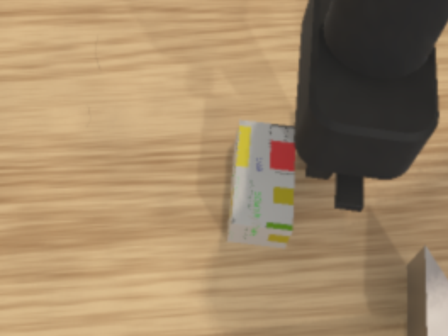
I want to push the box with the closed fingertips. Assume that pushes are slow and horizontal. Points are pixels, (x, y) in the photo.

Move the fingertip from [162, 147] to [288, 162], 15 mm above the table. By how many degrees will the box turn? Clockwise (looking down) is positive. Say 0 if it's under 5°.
47
